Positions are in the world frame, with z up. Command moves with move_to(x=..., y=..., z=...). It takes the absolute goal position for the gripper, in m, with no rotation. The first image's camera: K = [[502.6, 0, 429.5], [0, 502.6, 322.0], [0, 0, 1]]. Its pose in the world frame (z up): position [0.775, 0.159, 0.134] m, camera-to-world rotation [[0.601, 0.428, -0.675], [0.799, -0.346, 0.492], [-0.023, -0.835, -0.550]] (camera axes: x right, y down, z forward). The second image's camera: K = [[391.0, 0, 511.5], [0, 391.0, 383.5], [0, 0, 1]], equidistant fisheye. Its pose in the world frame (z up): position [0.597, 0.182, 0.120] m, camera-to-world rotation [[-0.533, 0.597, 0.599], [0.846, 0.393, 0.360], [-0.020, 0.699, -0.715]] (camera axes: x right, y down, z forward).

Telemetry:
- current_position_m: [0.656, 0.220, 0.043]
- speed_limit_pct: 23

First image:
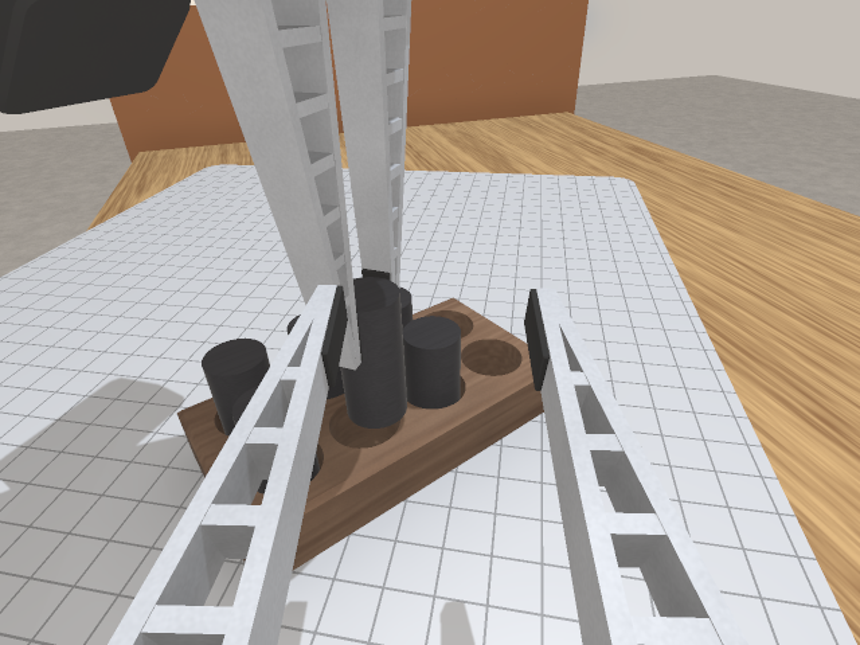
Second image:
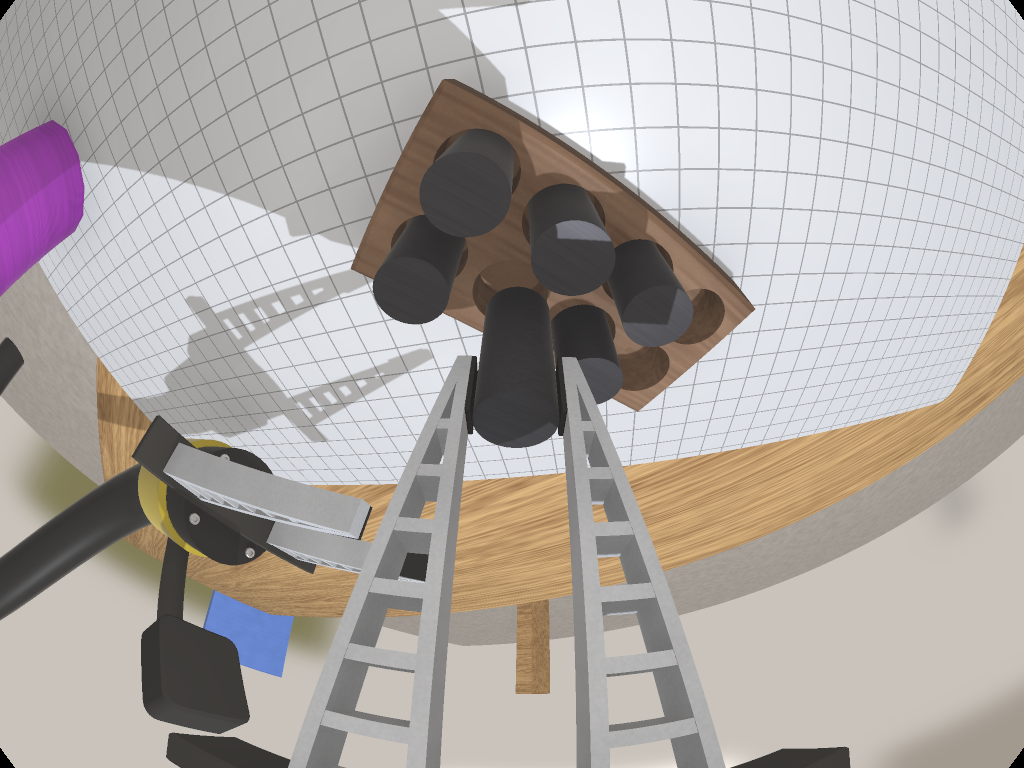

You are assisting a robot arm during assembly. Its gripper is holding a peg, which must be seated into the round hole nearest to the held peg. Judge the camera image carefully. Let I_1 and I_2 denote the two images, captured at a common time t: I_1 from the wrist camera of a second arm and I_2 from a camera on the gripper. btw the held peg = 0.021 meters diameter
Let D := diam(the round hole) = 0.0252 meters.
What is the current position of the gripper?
[0.656, 0.220, 0.043]

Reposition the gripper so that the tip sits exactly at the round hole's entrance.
move_to(x=0.654, y=0.216, z=0.037)

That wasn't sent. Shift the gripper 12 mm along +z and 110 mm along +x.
move_to(x=0.766, y=0.220, z=0.055)
